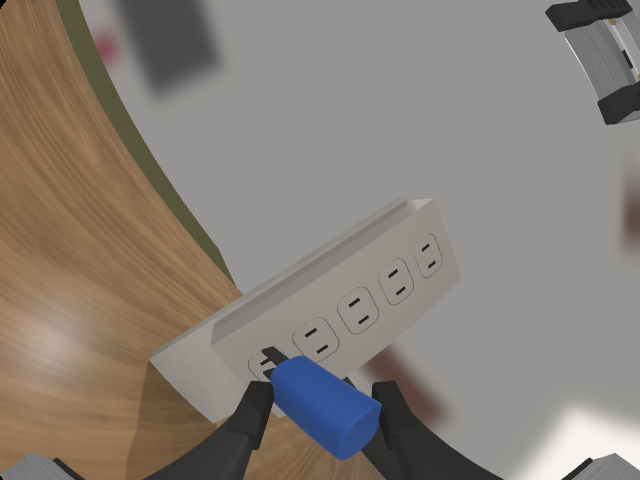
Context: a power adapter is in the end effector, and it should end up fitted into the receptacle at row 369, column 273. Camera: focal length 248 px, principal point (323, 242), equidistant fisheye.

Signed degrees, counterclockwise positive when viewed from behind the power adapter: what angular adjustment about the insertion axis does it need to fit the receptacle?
+31
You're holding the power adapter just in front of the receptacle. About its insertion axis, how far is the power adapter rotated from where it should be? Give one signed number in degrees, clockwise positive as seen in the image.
+31°
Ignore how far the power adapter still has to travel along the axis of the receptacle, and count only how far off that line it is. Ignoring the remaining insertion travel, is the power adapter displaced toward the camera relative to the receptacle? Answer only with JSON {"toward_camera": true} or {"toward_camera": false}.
{"toward_camera": true}
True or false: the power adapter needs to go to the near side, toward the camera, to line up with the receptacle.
False
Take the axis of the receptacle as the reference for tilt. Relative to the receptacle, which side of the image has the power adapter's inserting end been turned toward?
Left
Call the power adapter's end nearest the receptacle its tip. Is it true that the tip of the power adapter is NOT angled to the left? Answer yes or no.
no
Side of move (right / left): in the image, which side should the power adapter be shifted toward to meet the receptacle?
Right
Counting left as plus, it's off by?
1 mm
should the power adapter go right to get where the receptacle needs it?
yes
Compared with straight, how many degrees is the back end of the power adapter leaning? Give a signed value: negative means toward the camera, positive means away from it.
+8°
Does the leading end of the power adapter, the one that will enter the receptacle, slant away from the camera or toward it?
toward
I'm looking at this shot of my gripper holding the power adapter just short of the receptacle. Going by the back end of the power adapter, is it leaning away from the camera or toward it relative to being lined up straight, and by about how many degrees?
Away from the camera, 8°
